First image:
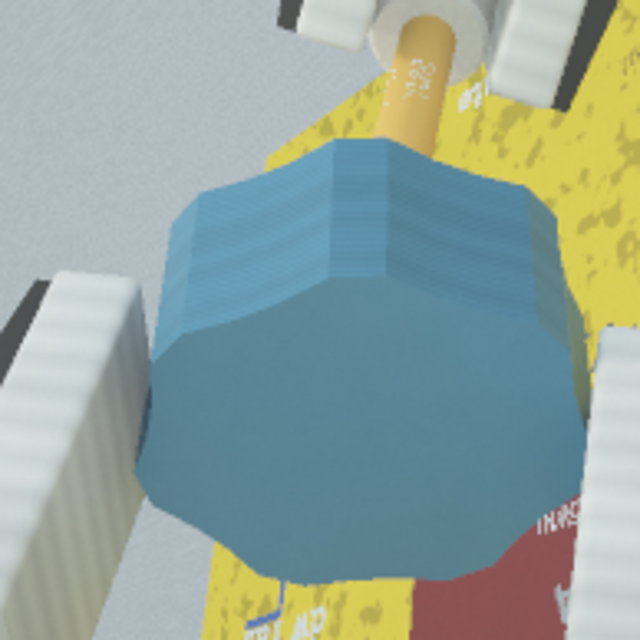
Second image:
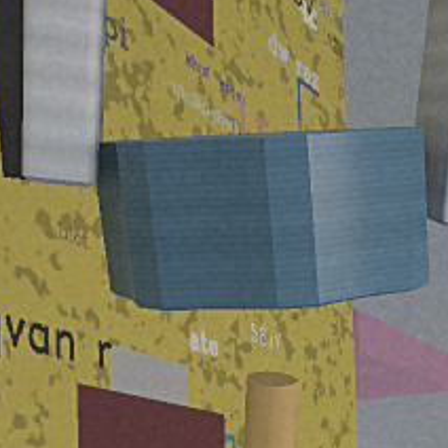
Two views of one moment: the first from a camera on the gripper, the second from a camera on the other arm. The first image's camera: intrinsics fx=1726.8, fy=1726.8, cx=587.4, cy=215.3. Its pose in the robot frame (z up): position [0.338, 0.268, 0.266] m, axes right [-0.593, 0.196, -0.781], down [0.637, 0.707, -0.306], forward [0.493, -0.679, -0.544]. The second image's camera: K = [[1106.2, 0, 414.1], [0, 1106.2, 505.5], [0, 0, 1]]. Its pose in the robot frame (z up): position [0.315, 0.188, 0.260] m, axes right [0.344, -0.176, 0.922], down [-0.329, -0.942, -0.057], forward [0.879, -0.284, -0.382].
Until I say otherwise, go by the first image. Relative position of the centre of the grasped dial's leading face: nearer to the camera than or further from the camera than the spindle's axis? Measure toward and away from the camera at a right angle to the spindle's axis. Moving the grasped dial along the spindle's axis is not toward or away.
Further
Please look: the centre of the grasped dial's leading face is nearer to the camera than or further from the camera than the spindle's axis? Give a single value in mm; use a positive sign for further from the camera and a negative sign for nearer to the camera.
1.8
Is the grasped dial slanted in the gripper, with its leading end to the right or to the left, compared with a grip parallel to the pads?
Left
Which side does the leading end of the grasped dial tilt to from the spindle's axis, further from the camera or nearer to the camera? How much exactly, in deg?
Nearer, 3°
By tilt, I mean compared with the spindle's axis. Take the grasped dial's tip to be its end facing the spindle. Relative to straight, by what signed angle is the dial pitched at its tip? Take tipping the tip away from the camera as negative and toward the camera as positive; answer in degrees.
+3°
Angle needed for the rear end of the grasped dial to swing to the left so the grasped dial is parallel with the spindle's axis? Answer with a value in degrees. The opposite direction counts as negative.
8
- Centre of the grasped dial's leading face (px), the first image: (370, 303)
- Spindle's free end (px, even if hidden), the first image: (387, 211)
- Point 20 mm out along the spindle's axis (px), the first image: (349, 374)
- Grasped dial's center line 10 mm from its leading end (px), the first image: (369, 398)
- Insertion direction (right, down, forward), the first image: [0.04, -0.59, 0.81]
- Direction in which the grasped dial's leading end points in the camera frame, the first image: [-0.08, -0.66, 0.75]
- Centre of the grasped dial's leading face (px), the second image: (275, 284)
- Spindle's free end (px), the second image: (272, 378)
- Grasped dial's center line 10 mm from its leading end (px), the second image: (267, 183)
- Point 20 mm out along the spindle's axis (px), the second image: (283, 182)
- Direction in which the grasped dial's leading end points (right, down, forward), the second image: [0.04, 0.94, 0.34]
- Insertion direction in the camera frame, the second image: [-0.10, 0.92, 0.38]
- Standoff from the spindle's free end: 9.5 mm
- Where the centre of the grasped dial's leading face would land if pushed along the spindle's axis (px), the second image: (270, 373)
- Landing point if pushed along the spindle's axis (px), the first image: (387, 230)
